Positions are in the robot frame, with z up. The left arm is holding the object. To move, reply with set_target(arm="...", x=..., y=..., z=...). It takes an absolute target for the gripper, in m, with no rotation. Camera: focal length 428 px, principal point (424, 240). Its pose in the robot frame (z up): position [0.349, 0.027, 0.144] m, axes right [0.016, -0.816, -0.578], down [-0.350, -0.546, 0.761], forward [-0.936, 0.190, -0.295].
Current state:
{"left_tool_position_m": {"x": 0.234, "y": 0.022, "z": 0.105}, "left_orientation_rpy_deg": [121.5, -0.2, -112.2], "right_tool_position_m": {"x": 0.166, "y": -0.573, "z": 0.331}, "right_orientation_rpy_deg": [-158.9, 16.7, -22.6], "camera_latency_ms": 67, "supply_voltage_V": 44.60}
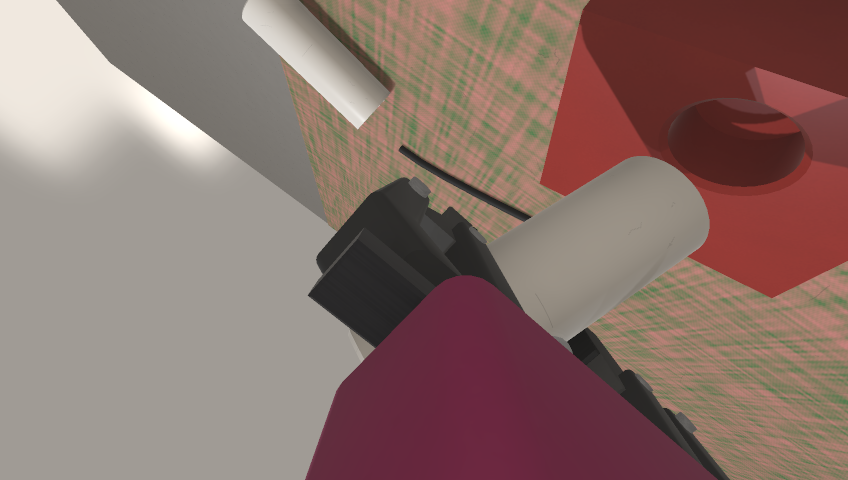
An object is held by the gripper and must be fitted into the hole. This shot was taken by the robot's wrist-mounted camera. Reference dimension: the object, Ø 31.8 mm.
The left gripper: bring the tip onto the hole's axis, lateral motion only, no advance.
set_target(arm="left", x=0.242, y=0.014, z=0.105)
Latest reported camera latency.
67 ms
